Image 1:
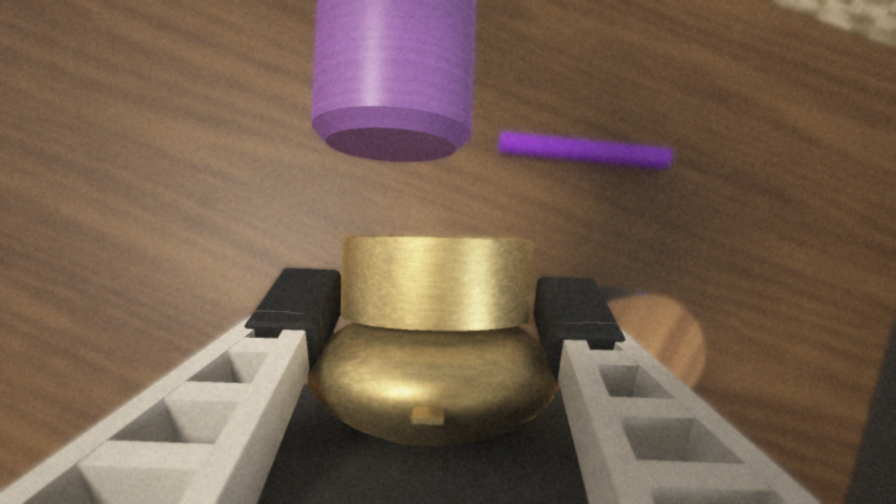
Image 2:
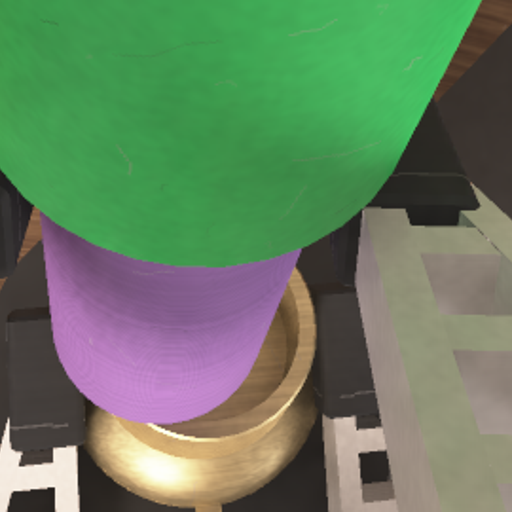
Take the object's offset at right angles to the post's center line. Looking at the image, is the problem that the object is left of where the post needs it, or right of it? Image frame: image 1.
It's right of it.
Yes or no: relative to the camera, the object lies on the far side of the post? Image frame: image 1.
Yes
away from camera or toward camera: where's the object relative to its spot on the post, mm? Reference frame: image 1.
away from camera, 3 mm
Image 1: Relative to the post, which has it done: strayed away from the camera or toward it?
away
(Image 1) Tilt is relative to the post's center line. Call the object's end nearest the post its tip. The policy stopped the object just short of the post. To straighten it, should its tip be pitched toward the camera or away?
Its tip should be pitched away from the camera.
